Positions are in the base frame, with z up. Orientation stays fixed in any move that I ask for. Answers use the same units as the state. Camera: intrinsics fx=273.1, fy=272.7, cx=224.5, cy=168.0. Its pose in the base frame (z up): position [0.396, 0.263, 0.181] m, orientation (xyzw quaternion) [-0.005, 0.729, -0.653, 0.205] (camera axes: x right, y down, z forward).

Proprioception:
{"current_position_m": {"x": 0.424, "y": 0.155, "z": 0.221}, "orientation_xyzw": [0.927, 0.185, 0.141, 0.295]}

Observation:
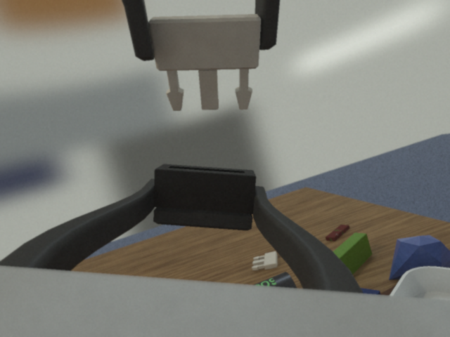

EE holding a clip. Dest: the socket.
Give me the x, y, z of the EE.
{"x": 0.424, "y": 0.155, "z": 0.221}
